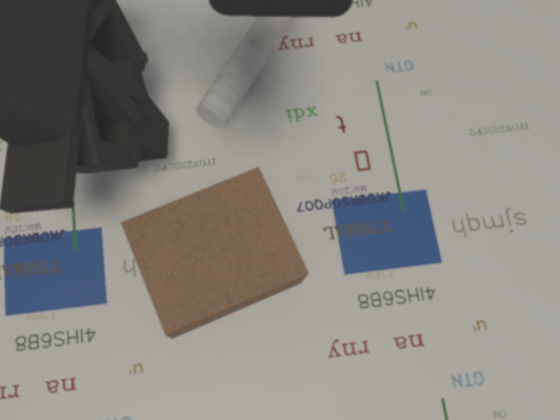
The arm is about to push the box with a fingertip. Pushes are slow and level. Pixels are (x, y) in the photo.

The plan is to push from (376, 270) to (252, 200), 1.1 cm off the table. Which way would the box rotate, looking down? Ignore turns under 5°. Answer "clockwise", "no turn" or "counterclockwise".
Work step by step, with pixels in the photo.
In the photo, it goes mostly left.
The center of mass is at (214, 254).
The push's line passes above the center of mass.
Pushing left, above the center of mass, turns it counterclockwise.
Answer: counterclockwise
